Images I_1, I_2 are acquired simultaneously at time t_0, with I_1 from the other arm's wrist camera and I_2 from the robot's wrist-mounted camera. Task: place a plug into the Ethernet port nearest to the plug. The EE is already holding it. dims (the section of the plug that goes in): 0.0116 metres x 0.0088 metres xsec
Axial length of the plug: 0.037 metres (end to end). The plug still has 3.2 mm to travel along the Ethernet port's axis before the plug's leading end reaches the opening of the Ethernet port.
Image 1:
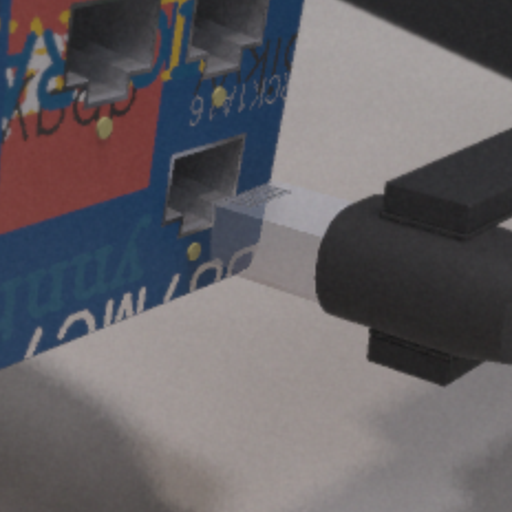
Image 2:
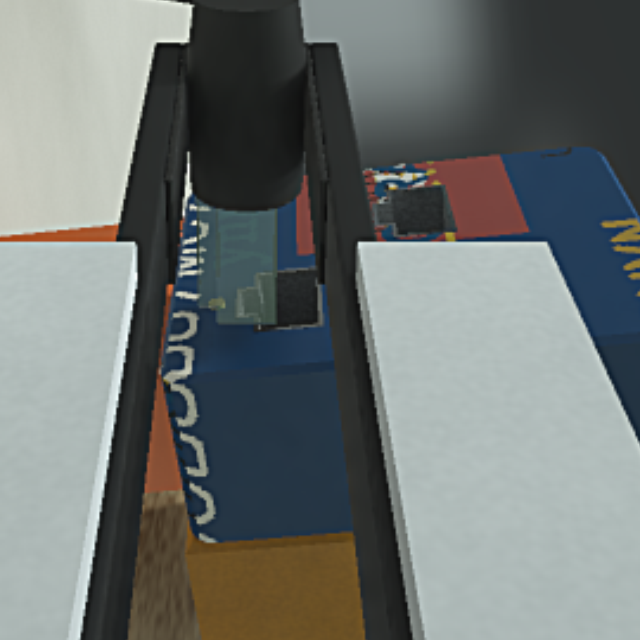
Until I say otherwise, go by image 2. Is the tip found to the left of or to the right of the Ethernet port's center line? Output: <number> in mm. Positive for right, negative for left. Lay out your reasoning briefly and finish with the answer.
Tip at [246, 297], Ethernet port at [288, 298]
Gap along the axis ≈ 3.2 mm
Pushed straight in, it lands at [250, 320]
Its miss has a component of 40.8 px left
Scale that way ≈ 8.46 px/mm
Offset = 40.8 / 8.46 = 4.8 mm
So: -4.8
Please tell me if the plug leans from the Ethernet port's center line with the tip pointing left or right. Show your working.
Tip at [246, 297]
30 mm back along its center line: [246, 54]
If it were straight, that would be at [209, 56]
The difference has a component of 37.0 px right
At about 9.48 px/mm, that's 37.0 / 9.48 = 3.9 mm
Its back end leans asin(3.9 / 30) = 7° that way, so its tip points left
So: Left
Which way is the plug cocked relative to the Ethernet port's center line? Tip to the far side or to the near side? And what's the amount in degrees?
1° to the far side
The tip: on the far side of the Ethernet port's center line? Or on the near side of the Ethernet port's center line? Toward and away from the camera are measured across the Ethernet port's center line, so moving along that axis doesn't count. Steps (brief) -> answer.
Image 2: tip at [246, 297], Ethernet port at [288, 298]
Image 1: tip at [241, 220], Ethernet port at [204, 179]
Let g be the gap along the axis, d the offset away from image 2's camera, and s the offset to the right in image 2
s ≈ -4.8 mm
In image 2 it looks 0.8 mm out along the axis: 0.85 g + 0.53 d + 0.01 s = 0.8
In image 1 it looks 5.7 mm out along the axis: 0.84 g - 0.47 d - 0.27 s = 5.7
Solving: g = 3.2 mm, d = -3.6 mm
So: Near side
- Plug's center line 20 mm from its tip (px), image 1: [391, 265]
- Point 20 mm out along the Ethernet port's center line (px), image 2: [267, 148]
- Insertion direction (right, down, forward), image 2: [0.13, 0.91, 0.40]
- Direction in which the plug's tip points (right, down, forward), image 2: [0.00, 0.91, 0.41]
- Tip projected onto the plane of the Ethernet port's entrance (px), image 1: [219, 210]
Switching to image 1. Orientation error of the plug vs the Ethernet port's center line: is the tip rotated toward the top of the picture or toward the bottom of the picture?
Down
